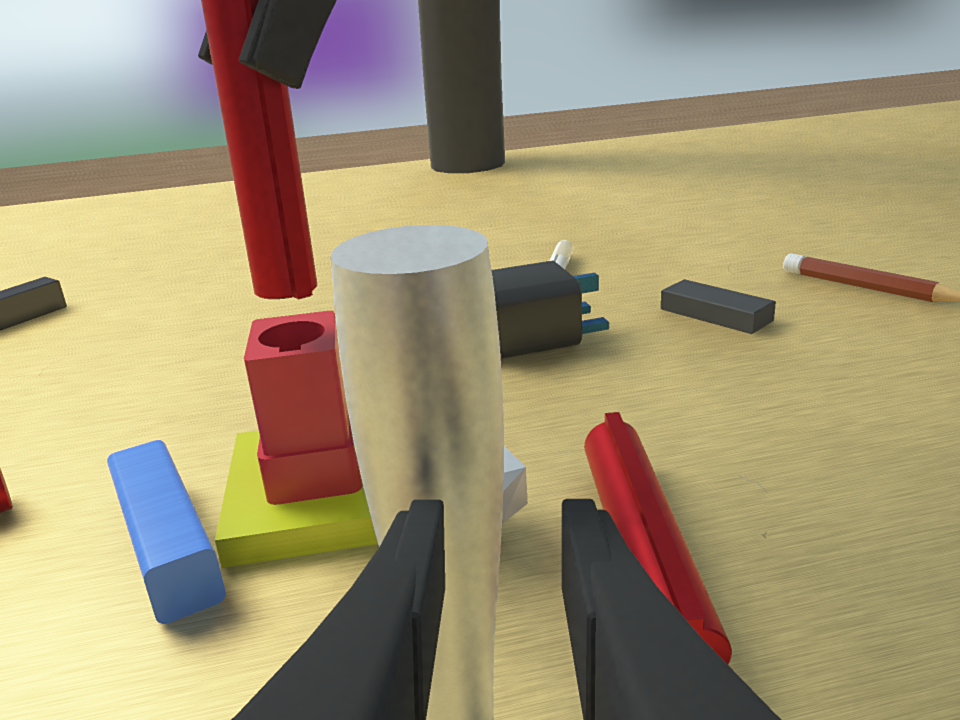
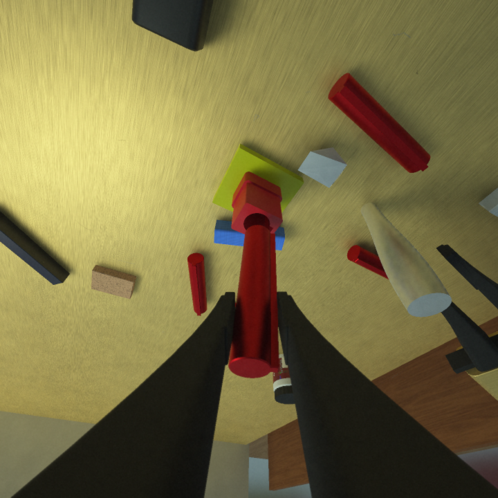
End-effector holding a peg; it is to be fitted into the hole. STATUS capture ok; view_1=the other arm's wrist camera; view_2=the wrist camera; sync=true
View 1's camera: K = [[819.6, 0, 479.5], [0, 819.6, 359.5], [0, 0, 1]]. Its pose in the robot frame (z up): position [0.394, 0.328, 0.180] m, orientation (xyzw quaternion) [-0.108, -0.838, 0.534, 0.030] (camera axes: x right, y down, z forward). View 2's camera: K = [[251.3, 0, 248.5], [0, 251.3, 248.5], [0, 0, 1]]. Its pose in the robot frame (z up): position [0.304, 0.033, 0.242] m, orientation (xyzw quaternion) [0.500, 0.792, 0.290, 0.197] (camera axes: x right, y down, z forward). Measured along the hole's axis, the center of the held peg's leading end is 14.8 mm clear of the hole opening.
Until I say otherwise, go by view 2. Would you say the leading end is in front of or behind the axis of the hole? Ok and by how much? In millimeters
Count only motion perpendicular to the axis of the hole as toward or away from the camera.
0 mm

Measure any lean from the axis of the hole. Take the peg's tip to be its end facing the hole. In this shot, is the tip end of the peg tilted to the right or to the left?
It's tilted to the right.

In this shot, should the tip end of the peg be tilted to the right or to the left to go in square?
It should be tilted to the left.

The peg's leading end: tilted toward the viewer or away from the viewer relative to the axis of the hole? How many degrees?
Away, 2 deg

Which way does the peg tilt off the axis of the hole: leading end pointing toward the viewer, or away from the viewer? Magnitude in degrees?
Away, 2 deg

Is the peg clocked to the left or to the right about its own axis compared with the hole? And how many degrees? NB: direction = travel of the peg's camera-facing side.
Left, 29 deg
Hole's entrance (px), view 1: [291, 333]
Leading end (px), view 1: [286, 289]
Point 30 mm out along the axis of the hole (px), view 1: [275, 241]
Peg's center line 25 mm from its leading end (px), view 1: [272, 208]
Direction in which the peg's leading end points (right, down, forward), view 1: [0.07, 0.92, 0.38]
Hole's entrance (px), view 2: [256, 224]
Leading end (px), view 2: [257, 235]
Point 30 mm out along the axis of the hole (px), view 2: [256, 249]
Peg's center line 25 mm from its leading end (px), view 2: [256, 257]
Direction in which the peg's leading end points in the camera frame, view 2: [0.06, -0.63, 0.77]
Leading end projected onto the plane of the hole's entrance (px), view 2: [257, 223]
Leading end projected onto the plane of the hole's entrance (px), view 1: [294, 334]

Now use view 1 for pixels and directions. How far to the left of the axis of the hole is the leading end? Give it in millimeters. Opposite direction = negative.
-1

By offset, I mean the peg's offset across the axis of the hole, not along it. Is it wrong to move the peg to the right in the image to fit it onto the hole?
Yes

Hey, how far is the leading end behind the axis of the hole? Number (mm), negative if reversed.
-1
